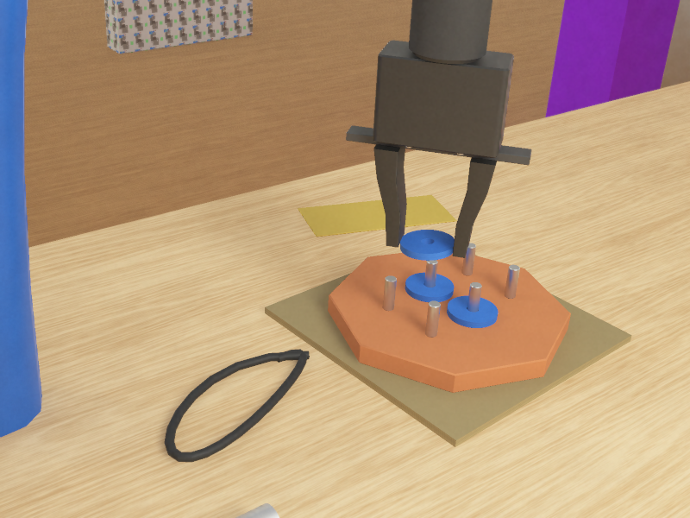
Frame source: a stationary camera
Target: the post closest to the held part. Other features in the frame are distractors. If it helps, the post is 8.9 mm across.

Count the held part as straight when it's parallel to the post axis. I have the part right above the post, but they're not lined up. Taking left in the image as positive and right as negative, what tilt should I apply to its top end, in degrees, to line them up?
-5°
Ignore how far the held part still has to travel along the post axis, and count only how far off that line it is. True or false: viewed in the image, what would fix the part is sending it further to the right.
True
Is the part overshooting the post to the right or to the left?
left
